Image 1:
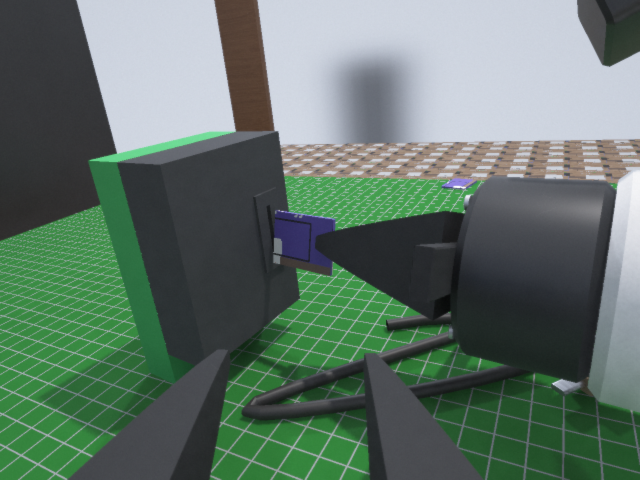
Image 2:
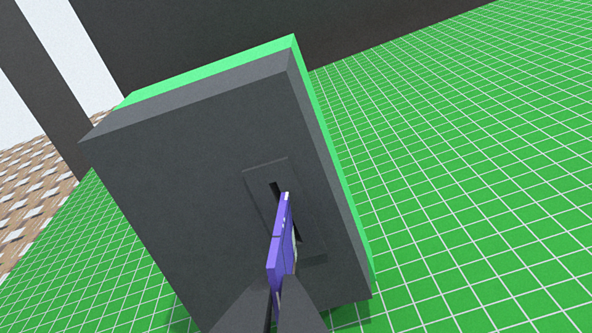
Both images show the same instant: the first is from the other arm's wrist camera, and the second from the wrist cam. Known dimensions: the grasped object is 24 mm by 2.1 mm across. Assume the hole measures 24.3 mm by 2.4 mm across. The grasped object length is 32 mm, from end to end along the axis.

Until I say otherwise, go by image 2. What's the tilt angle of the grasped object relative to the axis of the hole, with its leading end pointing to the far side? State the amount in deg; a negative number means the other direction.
-1.5
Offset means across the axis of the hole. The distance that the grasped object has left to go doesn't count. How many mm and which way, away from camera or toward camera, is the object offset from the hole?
2.4 mm away from the camera.
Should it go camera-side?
Yes.
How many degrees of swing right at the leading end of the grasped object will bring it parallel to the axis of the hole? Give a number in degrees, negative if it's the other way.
-2.6
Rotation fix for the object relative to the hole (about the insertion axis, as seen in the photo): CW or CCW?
CCW
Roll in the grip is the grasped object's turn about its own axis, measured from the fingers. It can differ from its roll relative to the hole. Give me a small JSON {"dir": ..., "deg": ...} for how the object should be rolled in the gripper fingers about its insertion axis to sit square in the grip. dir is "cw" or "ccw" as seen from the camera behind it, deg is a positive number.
{"dir": "cw", "deg": 6.4}
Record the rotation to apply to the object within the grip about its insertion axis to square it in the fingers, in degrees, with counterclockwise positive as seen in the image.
-6.4°
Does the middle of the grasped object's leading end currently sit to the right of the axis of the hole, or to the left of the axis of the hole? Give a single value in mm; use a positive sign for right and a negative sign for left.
1.2
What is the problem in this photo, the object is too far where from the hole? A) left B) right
B
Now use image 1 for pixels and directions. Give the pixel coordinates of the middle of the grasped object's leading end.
x=275, y=236
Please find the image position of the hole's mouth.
x=271, y=230
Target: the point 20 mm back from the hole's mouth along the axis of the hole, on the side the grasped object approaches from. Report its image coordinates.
x=307, y=236
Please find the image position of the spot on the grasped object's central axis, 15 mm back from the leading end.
x=301, y=241
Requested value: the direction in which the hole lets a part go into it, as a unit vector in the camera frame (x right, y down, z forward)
[-0.82, -0.13, 0.55]
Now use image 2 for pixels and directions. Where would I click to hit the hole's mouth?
x=286, y=214
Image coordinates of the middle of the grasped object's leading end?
x=289, y=224
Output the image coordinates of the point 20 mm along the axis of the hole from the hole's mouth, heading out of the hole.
x=282, y=257
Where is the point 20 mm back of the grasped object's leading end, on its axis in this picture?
x=282, y=270
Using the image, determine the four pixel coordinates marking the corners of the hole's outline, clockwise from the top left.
x=268, y=183, x=276, y=181, x=303, y=243, x=296, y=245
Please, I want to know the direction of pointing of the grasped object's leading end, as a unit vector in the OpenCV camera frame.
[0.09, -0.50, 0.86]
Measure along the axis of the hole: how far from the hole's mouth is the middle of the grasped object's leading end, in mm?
1.6 mm
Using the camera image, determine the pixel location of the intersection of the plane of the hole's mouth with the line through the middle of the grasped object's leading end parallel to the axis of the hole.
x=289, y=221
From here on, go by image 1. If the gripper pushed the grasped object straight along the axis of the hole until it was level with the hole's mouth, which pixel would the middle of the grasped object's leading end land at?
x=272, y=236
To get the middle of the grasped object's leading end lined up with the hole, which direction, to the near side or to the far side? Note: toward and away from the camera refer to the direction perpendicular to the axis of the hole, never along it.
Near side
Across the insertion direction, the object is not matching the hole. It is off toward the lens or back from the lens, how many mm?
Back from the lens, 1.2 mm.
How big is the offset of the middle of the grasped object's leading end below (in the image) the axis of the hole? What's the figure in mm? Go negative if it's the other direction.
2.4
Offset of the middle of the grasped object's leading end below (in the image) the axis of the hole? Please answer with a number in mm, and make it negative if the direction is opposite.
2.4
